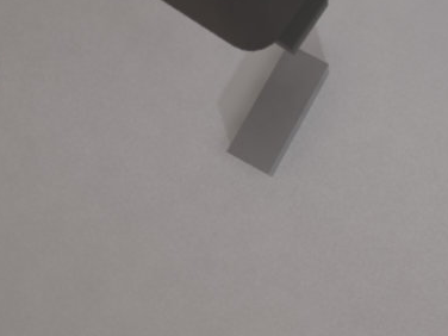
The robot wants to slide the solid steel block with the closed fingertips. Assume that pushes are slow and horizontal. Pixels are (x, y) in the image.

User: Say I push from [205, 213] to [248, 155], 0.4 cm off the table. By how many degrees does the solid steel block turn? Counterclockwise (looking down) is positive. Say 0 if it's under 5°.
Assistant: 0
